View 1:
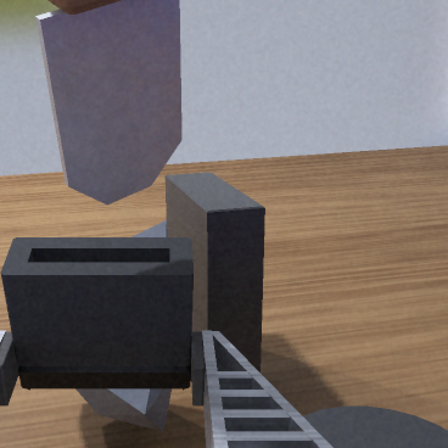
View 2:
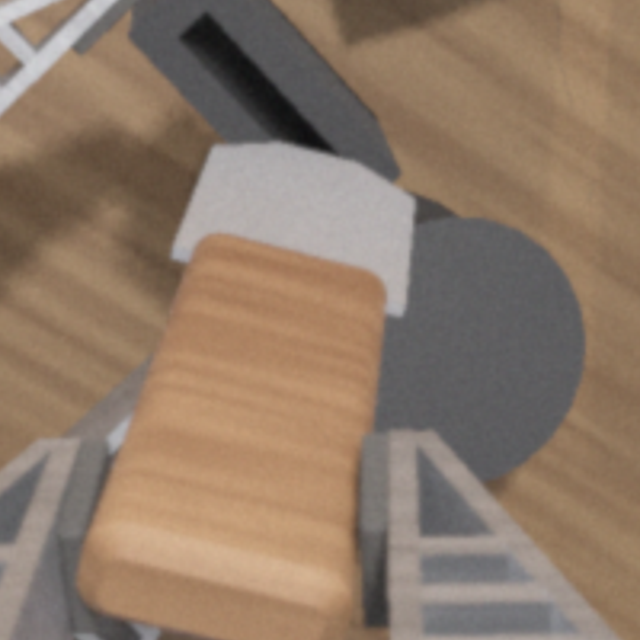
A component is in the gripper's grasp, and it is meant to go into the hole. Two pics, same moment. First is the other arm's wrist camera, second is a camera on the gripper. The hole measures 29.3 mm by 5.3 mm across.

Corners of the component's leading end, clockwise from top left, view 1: (105, 203), (149, 184), (151, 185), (107, 205)
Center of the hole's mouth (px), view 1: (99, 255)
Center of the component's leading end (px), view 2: (318, 155)
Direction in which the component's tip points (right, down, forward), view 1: [0.03, 0.69, 0.72]

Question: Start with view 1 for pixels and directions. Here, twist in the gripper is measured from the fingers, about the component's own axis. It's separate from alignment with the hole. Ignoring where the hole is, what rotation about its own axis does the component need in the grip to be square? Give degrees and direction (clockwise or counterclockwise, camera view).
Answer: 16° counterclockwise

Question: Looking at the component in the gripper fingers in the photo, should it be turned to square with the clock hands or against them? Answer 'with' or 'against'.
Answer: against

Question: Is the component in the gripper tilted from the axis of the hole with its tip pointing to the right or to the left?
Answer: Right
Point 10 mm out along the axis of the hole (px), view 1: (96, 212)
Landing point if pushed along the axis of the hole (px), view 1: (130, 250)
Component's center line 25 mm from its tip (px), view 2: (300, 231)

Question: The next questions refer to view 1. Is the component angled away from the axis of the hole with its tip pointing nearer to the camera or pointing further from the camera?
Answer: Further

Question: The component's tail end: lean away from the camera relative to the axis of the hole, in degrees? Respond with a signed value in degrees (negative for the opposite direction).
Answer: -10
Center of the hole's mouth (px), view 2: (267, 106)

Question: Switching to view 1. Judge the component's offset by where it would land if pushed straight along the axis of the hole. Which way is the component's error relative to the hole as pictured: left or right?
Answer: Right

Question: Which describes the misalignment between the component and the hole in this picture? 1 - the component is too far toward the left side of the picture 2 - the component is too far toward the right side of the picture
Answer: 2

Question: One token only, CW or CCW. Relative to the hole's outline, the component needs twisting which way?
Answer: CW

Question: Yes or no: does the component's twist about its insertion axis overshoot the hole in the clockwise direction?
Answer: No
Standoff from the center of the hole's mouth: 13 mm
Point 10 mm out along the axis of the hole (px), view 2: (271, 123)

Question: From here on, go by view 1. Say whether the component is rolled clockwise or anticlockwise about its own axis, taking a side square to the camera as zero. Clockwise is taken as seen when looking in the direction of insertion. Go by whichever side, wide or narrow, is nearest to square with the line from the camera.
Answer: Anticlockwise
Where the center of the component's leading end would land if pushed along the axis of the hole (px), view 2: (310, 130)
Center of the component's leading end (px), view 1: (128, 194)
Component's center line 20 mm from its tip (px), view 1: (120, 104)

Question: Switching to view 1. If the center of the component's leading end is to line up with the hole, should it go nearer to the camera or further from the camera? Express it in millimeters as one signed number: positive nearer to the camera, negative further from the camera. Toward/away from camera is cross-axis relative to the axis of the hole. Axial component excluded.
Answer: 1

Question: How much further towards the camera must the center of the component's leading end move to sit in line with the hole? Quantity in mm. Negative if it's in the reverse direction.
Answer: 1

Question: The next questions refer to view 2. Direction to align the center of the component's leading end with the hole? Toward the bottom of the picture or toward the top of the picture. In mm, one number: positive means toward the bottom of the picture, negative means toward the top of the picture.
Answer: -3
